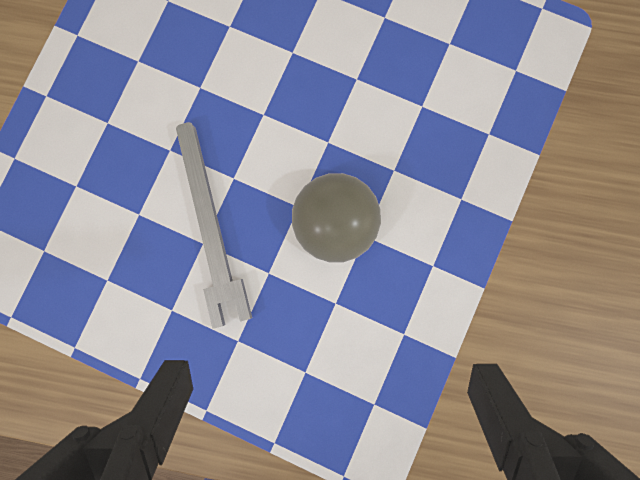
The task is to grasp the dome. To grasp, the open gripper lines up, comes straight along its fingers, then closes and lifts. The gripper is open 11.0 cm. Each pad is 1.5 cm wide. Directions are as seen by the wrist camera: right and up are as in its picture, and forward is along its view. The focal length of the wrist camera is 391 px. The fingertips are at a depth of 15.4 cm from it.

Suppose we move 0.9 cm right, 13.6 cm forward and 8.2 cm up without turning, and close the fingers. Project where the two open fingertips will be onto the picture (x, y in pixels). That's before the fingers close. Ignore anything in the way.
[262, 202] and [410, 202]

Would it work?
No.
